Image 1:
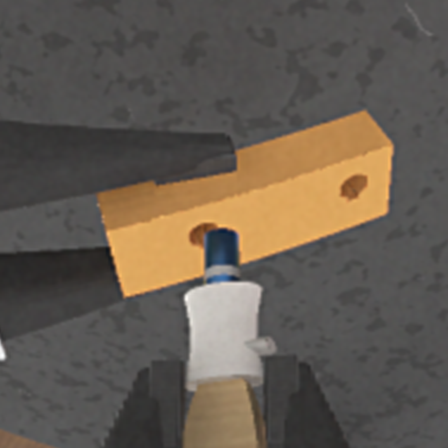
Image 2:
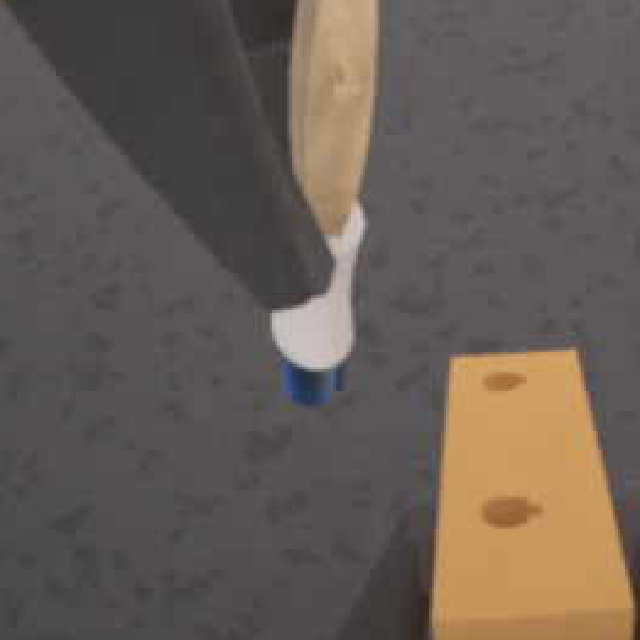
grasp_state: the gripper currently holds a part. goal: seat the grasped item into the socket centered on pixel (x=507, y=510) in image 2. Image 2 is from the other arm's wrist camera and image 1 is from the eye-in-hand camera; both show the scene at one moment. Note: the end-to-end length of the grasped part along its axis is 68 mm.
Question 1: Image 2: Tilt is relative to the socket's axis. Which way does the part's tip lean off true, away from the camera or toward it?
Away
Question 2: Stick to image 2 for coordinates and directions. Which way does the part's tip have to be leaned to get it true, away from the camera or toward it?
Toward
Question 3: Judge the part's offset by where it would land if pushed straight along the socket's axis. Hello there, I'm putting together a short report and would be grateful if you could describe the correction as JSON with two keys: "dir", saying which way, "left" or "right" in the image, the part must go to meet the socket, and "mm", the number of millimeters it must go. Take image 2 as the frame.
{"dir": "right", "mm": 27.4}
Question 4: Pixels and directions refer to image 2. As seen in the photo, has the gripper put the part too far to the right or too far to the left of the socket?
It has put it too far to the left.
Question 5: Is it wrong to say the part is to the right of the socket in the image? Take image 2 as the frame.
Yes
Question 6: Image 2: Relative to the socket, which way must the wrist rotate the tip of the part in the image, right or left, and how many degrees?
Right, 10 degrees
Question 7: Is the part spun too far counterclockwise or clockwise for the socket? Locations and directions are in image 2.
Counterclockwise
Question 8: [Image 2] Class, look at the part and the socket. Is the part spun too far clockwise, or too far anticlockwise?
anticlockwise
